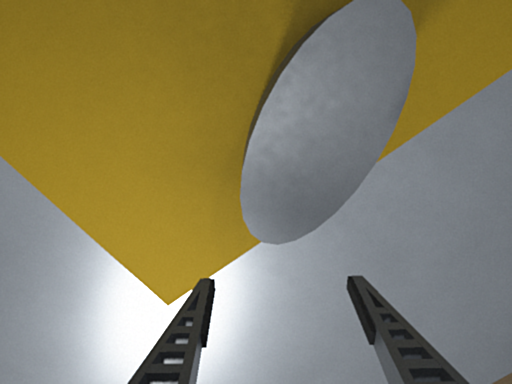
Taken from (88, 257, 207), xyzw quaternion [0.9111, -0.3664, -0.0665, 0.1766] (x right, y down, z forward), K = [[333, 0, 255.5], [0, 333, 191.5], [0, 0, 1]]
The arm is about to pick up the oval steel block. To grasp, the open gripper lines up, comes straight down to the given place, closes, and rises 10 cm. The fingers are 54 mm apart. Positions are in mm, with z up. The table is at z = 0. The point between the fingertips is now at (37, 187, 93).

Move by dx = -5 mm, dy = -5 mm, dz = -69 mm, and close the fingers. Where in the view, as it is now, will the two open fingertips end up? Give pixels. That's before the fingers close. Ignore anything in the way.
(227, 223) and (315, 221)

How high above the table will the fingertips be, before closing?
24 mm

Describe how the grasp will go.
It slips out as the fingers close.

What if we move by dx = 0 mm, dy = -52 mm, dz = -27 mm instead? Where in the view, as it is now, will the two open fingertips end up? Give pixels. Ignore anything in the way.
(292, 310) and (394, 309)

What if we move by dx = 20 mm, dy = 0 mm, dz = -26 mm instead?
(251, 224) and (366, 222)

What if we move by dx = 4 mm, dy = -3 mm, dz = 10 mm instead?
(224, 298) and (365, 296)

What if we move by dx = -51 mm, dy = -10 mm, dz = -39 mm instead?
(173, 302) and (268, 301)
